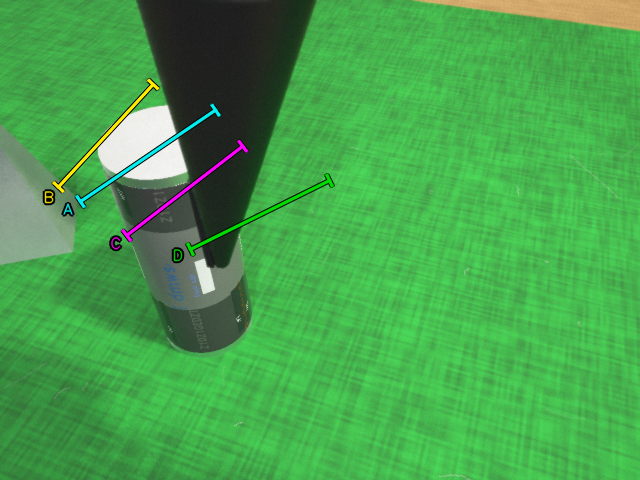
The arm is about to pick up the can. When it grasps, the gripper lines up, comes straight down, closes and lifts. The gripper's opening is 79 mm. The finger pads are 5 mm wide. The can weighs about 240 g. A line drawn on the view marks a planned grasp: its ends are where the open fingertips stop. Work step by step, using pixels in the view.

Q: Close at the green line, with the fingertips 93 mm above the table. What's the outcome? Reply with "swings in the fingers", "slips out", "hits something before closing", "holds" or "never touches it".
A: Open fingertips: (190, 249) and (329, 180)
Way in: a finger hits the can at (167, 177).
Answer: hits something before closing
